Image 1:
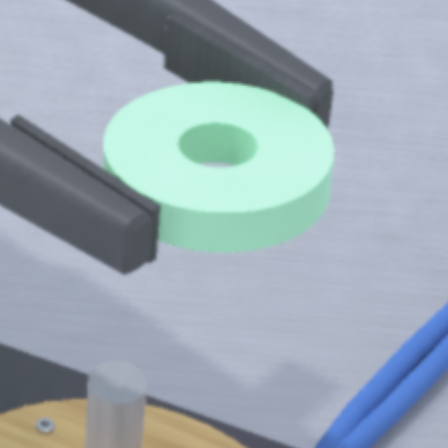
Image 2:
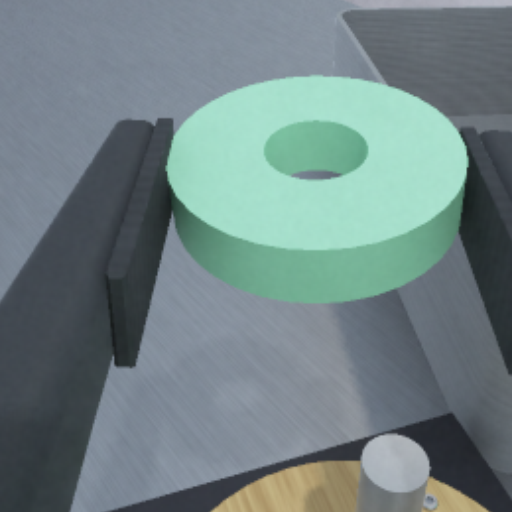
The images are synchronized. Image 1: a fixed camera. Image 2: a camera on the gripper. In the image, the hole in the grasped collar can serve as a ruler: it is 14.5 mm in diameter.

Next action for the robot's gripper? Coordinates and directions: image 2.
Tilt the grasped collar's rear end 2.7° right and 6.2° farther from the camera, pivoting on its bottom. Move the grasped collar 16.5 mm right and 4.8 mm closer to the camera. Then slide it straight on.
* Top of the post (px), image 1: (117, 382)
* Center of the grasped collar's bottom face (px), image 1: (215, 185)
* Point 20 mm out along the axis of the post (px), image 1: (122, 309)
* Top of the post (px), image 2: (395, 462)
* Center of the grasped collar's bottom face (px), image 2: (316, 199)
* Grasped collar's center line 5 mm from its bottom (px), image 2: (316, 171)
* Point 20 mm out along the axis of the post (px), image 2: (409, 374)
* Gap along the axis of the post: 46.9 mm
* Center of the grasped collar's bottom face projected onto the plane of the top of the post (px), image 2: (302, 424)
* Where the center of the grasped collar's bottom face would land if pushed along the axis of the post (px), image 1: (198, 361)
